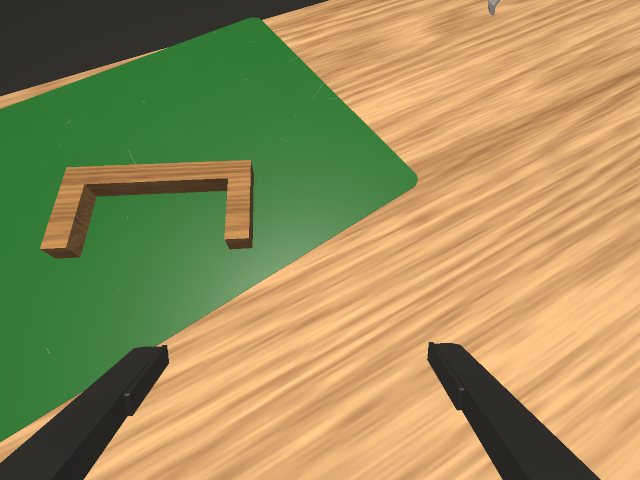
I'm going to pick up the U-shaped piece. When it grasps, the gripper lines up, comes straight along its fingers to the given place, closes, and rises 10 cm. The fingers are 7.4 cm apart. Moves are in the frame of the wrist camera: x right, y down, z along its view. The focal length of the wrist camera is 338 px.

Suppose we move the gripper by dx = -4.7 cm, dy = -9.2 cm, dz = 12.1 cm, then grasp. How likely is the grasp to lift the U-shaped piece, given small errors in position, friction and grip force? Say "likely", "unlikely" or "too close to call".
unlikely

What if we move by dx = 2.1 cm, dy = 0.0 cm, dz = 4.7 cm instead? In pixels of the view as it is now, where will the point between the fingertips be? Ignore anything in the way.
[354, 315]

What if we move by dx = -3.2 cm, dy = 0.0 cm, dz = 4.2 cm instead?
[227, 318]
